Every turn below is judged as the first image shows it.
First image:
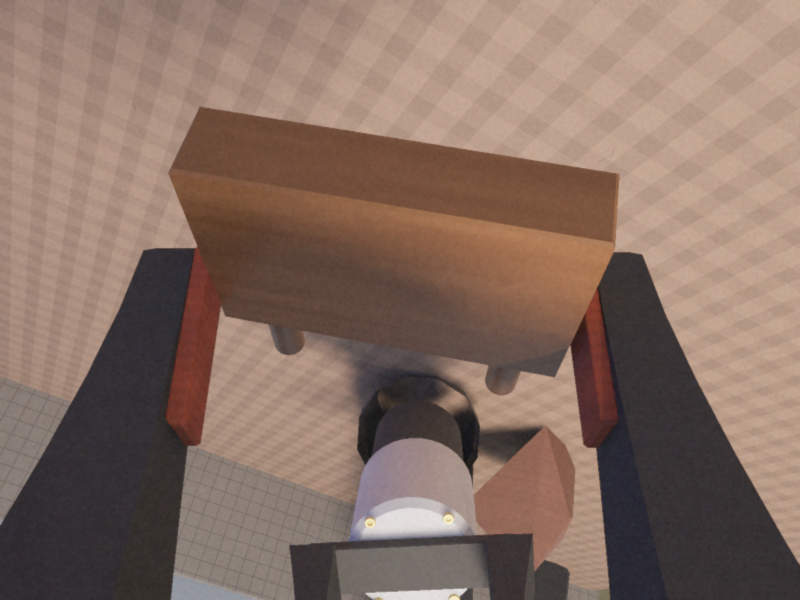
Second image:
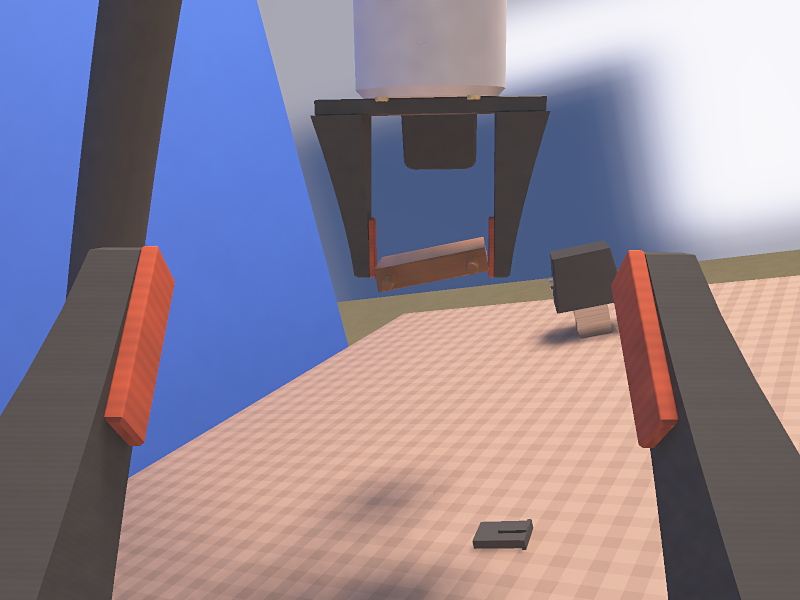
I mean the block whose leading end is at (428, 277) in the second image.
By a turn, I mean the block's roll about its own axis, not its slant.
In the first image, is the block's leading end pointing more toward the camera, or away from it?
away
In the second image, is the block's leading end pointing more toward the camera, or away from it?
toward
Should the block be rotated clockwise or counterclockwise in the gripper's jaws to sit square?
counterclockwise
